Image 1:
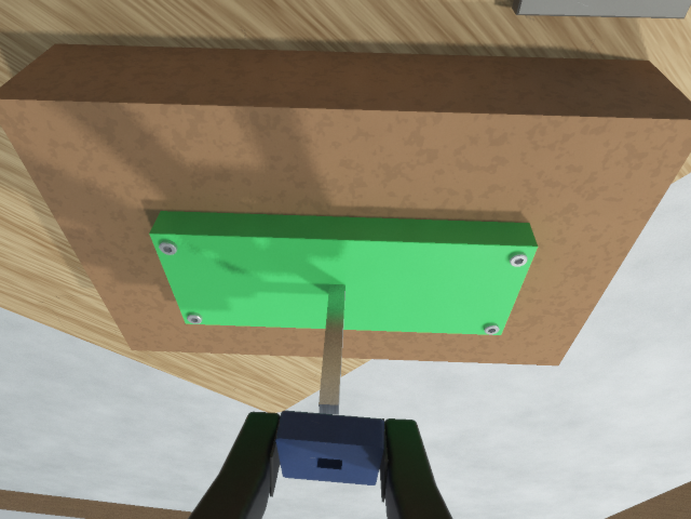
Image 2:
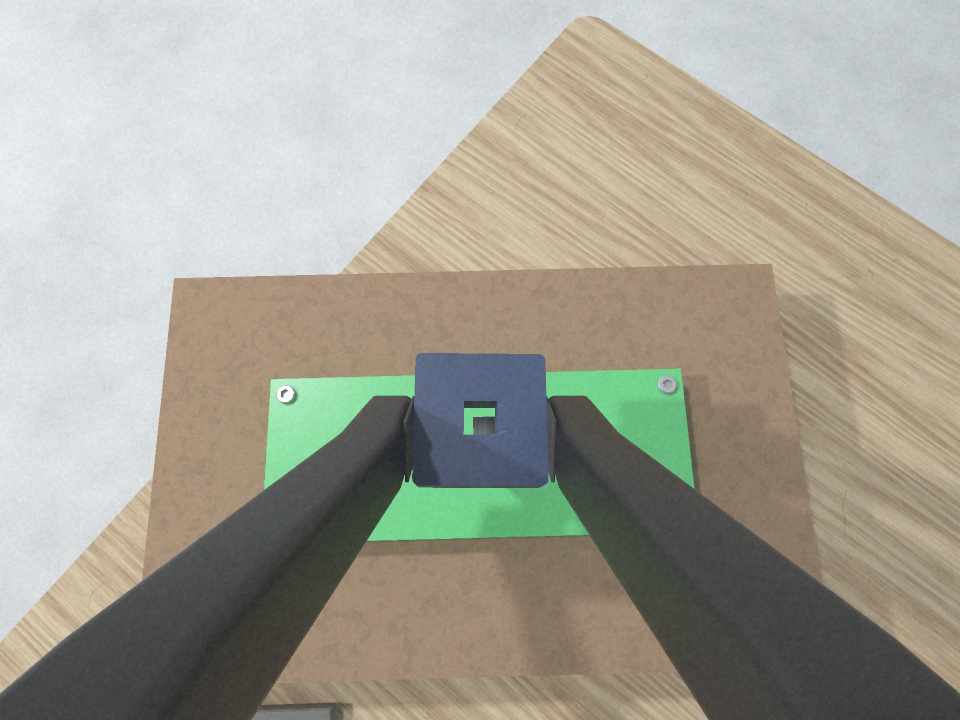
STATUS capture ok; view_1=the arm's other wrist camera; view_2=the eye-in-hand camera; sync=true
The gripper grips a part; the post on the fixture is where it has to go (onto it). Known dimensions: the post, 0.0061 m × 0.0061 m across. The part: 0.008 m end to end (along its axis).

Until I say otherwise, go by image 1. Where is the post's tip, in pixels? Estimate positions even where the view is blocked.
(328, 409)
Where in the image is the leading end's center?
(332, 436)
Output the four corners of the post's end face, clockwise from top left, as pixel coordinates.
(318, 404), (338, 404), (338, 414), (319, 413)
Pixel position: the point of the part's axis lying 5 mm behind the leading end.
(330, 453)
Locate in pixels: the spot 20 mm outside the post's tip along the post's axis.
(323, 476)
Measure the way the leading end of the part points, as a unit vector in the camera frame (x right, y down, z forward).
[0.07, -0.71, 0.70]
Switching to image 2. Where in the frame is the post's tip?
(485, 429)
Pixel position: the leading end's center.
(479, 423)
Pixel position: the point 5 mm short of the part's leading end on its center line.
(480, 420)
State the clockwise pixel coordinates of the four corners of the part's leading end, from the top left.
(417, 362), (540, 363), (543, 488), (414, 487)
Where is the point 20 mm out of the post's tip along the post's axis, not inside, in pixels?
(486, 414)
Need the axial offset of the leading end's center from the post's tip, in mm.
8.4
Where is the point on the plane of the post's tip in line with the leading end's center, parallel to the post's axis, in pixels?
(479, 429)
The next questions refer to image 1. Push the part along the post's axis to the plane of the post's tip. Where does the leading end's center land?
(333, 409)
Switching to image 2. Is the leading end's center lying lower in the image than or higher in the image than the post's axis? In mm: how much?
0.0 mm
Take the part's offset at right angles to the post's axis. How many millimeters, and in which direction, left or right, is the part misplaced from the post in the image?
1.6 mm, left
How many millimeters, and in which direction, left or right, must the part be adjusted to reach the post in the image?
1.6 mm, right
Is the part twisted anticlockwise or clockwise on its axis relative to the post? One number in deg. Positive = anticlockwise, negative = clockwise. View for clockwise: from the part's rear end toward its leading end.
-1.5
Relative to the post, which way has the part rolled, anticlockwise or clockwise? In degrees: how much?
1.5° clockwise
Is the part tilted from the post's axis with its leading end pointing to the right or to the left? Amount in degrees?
2.2° left
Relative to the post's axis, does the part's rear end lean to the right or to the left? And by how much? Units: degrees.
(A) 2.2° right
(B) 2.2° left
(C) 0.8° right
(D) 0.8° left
A
